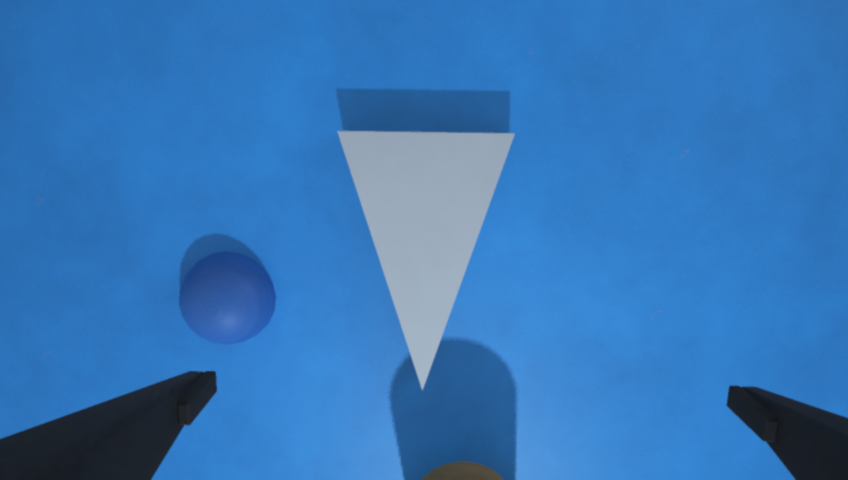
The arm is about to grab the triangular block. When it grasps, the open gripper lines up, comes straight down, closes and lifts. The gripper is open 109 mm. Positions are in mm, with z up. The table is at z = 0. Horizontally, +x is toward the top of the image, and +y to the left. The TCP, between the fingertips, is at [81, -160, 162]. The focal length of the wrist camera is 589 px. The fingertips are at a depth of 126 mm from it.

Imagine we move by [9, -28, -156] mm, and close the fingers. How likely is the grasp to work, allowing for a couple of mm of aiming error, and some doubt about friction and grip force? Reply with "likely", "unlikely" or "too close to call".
unlikely

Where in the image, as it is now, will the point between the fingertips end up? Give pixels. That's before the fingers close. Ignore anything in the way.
[510, 224]

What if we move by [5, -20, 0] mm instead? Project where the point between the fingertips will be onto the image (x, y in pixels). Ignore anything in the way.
[564, 367]

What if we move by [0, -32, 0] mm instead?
[622, 388]

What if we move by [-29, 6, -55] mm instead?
[437, 396]

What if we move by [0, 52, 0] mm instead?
[230, 386]

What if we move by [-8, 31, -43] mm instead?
[353, 347]

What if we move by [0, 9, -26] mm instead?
[429, 343]

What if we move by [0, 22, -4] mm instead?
[369, 379]

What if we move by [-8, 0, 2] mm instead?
[472, 424]
